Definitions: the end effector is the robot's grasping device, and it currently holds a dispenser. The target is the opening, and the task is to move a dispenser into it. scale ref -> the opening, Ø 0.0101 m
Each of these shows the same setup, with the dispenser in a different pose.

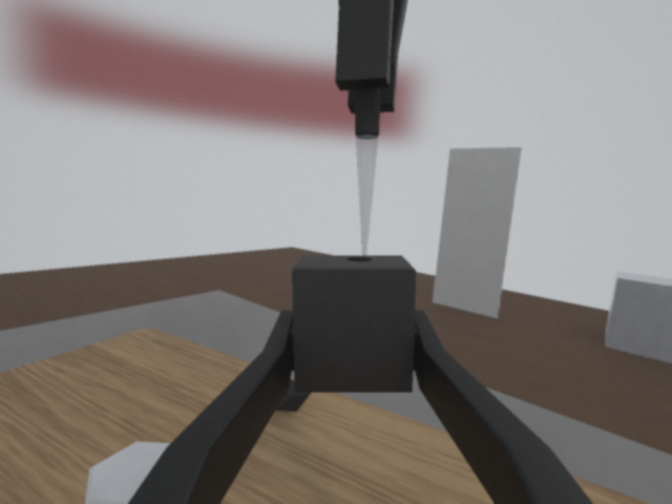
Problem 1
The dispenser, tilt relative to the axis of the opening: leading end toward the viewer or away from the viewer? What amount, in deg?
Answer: Toward, 2 degrees
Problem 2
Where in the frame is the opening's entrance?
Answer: (359, 259)
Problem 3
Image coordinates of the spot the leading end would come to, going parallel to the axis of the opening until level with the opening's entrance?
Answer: (364, 260)
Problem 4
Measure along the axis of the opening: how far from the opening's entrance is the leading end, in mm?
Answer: 2 mm

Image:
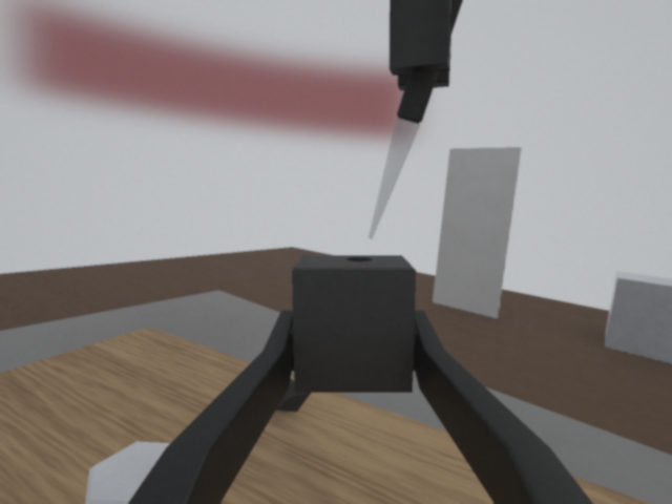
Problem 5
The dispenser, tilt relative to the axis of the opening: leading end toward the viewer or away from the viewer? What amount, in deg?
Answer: Away, 11 degrees
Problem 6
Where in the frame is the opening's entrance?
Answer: (359, 259)
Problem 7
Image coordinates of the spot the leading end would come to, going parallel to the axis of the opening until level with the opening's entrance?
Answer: (369, 259)
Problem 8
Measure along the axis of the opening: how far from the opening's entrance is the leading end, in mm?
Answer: 8 mm

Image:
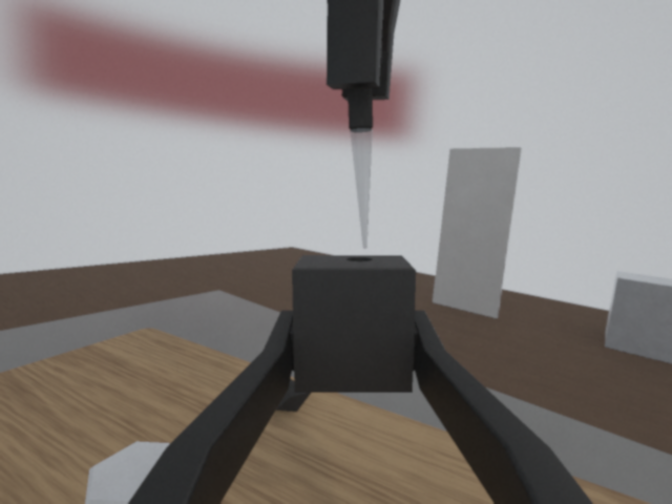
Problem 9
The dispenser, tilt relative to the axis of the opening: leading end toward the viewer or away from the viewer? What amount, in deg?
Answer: 0 degrees
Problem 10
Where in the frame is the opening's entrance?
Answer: (359, 259)
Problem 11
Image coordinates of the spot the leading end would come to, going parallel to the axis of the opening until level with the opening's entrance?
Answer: (364, 259)
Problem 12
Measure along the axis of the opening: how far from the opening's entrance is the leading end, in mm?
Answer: 4 mm

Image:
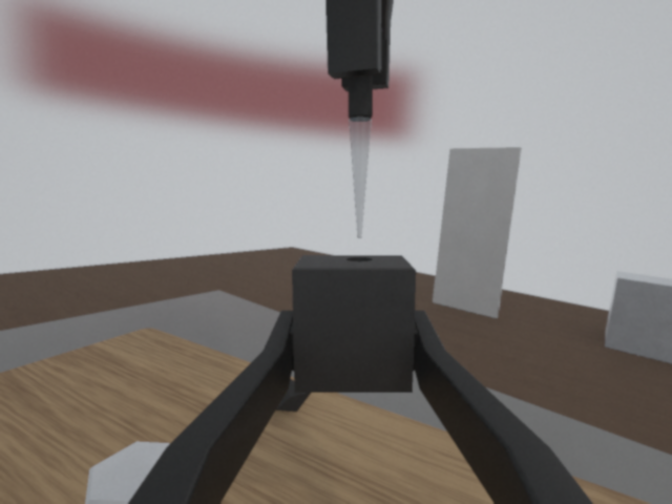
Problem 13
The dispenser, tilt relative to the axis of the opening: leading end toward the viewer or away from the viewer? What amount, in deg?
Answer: 0 degrees
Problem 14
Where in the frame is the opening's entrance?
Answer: (359, 259)
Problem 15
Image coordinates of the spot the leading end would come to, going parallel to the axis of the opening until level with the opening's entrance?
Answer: (359, 259)
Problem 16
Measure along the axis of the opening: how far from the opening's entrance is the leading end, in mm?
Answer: 8 mm

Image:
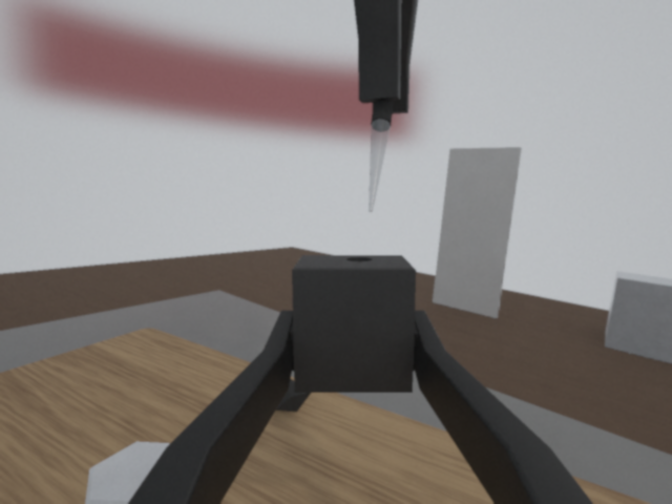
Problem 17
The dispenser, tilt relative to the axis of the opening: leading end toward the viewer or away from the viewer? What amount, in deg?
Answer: Toward, 34 degrees
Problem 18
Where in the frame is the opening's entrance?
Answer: (359, 259)
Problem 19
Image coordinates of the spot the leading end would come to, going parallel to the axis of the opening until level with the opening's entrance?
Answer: (370, 257)
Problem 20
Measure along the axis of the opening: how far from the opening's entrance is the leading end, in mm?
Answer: 18 mm

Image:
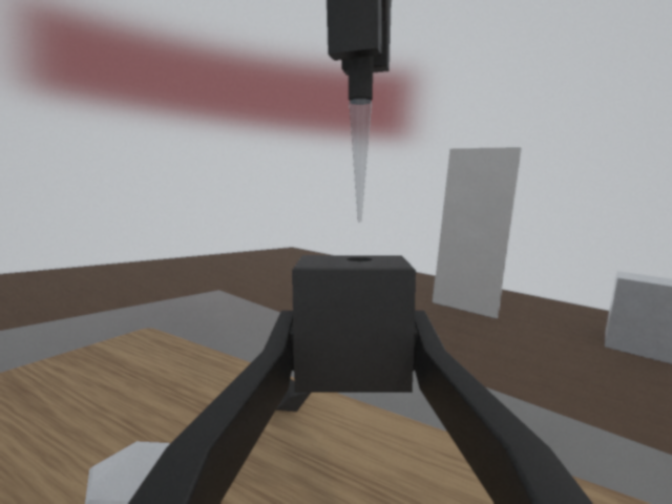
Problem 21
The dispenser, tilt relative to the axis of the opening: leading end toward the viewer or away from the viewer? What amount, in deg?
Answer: 0 degrees
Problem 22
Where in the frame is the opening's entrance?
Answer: (359, 259)
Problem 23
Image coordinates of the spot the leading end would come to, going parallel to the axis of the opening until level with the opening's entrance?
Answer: (359, 259)
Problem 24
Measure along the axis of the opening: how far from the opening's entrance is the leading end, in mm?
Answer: 14 mm

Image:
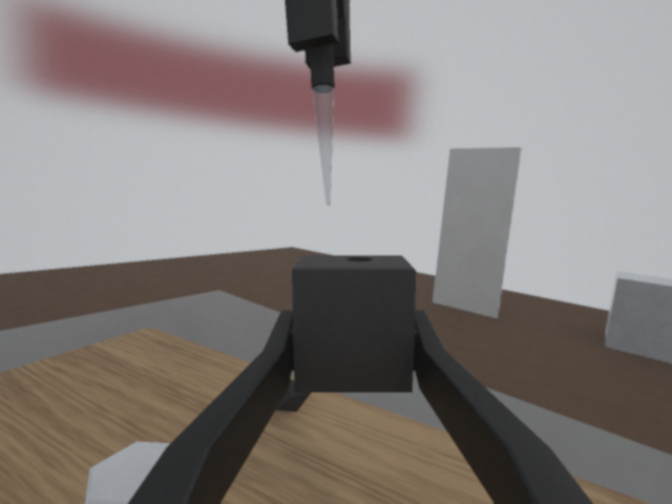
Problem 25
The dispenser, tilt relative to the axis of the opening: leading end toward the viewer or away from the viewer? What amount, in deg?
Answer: Toward, 6 degrees
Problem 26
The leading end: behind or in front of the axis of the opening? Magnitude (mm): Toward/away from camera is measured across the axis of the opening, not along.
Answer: Behind, 2 mm
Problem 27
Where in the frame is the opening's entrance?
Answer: (359, 259)
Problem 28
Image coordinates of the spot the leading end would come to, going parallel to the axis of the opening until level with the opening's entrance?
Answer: (328, 258)
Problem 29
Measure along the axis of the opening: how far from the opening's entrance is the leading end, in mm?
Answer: 21 mm

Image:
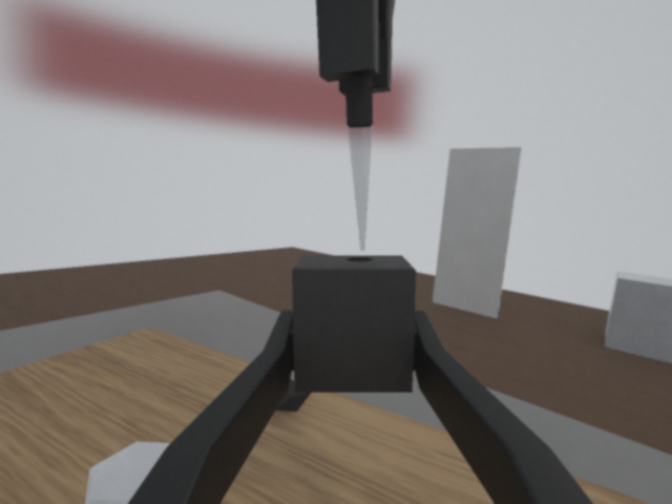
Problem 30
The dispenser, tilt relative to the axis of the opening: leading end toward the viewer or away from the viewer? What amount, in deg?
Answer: Away, 8 degrees
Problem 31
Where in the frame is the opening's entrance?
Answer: (359, 259)
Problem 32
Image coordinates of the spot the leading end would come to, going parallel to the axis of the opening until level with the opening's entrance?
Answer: (362, 261)
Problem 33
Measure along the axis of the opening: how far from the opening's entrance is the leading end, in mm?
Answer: 4 mm
